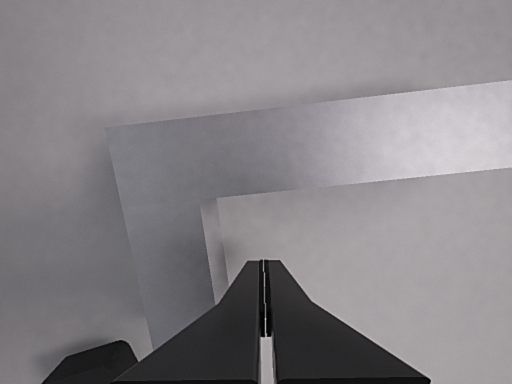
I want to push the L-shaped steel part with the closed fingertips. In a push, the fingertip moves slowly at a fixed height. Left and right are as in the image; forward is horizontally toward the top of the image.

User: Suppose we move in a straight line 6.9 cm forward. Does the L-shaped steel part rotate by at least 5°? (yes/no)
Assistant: no

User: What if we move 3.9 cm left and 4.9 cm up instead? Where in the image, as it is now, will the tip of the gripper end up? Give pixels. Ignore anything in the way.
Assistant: (94, 377)
